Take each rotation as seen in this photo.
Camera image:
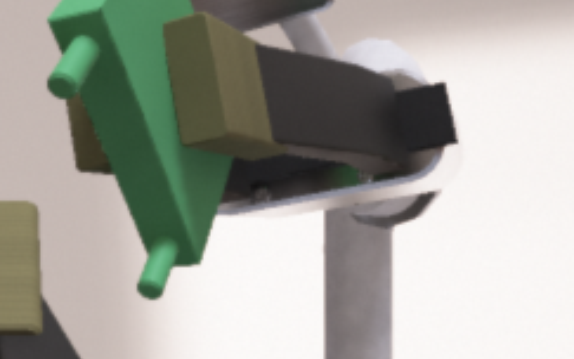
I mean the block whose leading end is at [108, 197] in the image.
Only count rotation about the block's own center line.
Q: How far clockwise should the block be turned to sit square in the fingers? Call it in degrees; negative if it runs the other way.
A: -6

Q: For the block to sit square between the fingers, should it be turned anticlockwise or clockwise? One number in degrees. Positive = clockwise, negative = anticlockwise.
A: -6
